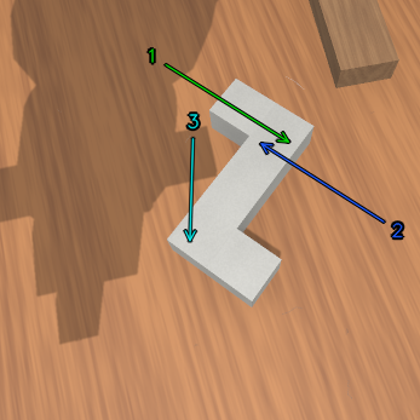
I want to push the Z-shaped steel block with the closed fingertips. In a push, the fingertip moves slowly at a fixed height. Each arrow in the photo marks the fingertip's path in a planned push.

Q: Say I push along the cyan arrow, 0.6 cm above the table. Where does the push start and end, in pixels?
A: From (193, 138) to (189, 240)

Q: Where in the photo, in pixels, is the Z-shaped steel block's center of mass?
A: (243, 187)

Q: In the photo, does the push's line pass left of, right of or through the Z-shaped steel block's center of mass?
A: Left of it

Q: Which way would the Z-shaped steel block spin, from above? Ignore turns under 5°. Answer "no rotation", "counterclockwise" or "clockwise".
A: counterclockwise
